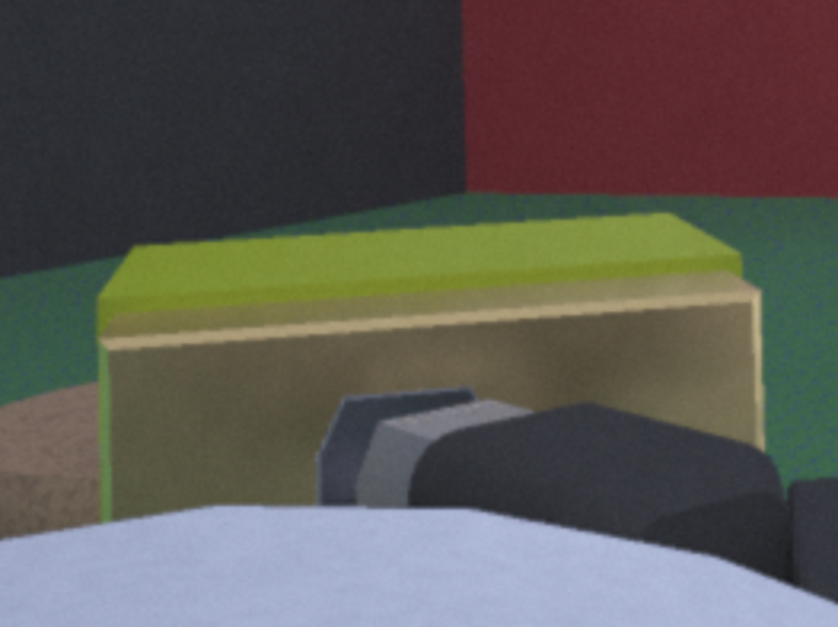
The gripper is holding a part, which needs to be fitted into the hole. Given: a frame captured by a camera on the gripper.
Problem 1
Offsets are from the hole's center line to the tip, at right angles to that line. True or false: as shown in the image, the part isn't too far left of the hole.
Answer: True
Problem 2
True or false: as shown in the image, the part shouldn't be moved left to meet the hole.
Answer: False
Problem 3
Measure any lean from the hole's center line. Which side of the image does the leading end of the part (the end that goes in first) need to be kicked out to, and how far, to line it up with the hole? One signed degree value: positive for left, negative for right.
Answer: -23.6°
